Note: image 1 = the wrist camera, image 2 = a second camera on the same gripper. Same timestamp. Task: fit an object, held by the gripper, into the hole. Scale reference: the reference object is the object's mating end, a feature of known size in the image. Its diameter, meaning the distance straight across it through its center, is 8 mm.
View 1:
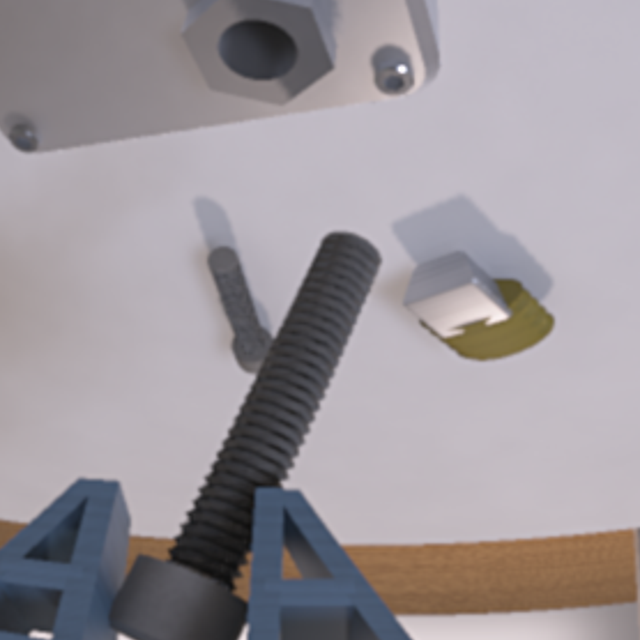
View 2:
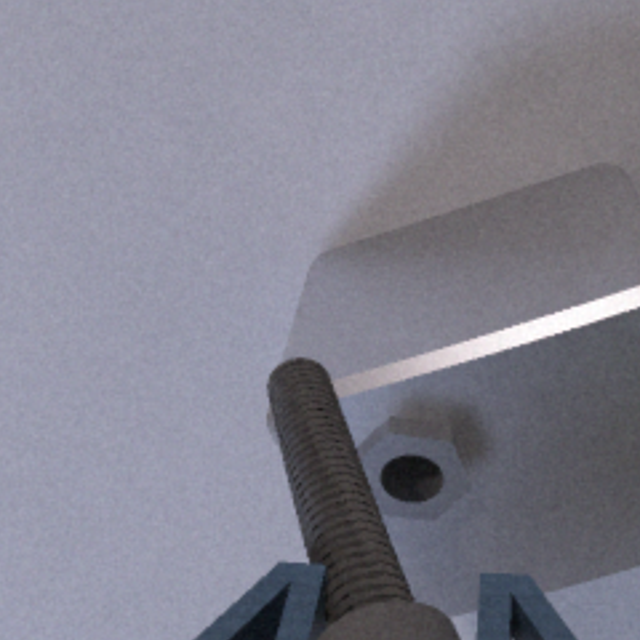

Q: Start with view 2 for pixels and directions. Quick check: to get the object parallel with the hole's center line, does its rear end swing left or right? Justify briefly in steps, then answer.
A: Leading end at (298, 384)
30 mm back along its center line: (349, 550)
If it were straight, that would be at (258, 559)
The difference has a component of 90.1 px right
At about 10.82 px/mm, that's 90.1 / 10.82 = 8.3 mm
Its rear end leans asin(8.3 / 30) = 16° that way, so its leading end points left
Answer: Left
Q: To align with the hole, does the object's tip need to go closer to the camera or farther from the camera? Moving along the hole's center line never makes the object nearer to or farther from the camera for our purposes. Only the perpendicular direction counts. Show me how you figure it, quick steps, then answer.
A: View 2: leading end at (298, 384), hole at (411, 479)
View 1: leading end at (352, 250), hole at (257, 51)
Let g be the gap along the axis, d the offset away from view 2's camera, and s the offset to the right in view 2
s ≈ -15.9 mm
In view 2 it looks -10.4 mm out along the axis: 0.64 g + 0.77 d + 0.07 s = -10.4
In view 1 it looks 21.1 mm out along the axis: 0.67 g - 0.75 d = 21.1
Solving: g = 9.3 mm, d = -19.8 mm
Answer: Farther
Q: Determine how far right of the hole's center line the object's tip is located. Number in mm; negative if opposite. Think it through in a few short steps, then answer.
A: Leading end at (298, 384), hole at (411, 479)
Gap along the axis ≈ 9.4 mm
Pushed straight in, it lands at (308, 343)
Its miss has a component of 119.8 px left
Scale that way ≈ 7.52 px/mm
Offset = 119.8 / 7.52 = 15.9 mm
Answer: -15.9
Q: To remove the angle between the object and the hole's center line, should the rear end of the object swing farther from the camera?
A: Yes
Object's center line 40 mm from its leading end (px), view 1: (209, 553)
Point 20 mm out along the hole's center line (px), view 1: (228, 193)
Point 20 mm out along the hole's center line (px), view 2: (408, 580)
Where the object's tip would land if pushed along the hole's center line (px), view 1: (356, 190)
